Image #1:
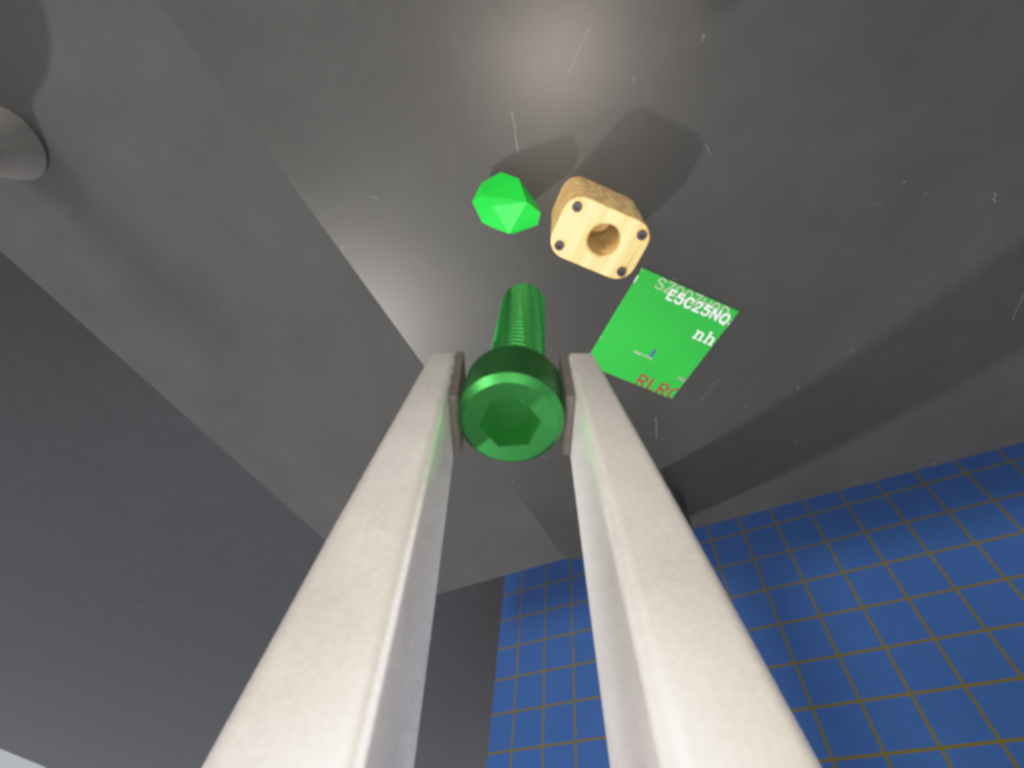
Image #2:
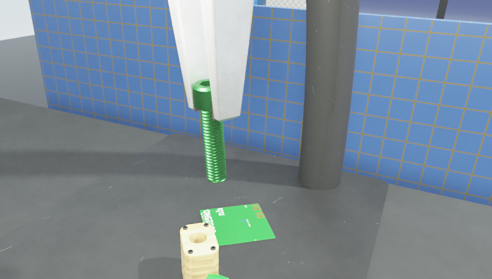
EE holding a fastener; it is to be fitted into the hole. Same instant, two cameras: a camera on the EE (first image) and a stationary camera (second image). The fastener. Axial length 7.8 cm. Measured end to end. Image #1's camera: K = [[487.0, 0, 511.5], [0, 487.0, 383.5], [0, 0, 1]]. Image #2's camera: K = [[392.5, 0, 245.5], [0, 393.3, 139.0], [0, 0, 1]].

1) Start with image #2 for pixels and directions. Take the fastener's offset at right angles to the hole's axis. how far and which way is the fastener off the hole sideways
17.0 mm right

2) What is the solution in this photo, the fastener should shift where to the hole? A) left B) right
A

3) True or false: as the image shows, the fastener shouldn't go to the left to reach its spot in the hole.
False

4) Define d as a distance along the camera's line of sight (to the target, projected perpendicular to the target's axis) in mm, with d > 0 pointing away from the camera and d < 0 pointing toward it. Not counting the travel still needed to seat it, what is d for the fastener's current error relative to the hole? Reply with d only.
-32.4

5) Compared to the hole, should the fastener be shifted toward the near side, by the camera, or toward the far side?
Toward the far side, 32.4 mm.

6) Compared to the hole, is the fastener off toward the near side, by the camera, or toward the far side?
Toward the near side, 32.4 mm.

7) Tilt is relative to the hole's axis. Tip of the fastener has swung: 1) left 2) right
2

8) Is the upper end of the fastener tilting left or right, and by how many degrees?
Left, 4 degrees

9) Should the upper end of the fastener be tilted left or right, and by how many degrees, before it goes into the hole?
Right, 4 degrees

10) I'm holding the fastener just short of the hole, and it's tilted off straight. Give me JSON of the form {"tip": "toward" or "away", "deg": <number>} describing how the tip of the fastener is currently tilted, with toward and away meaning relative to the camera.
{"tip": "away", "deg": 2}
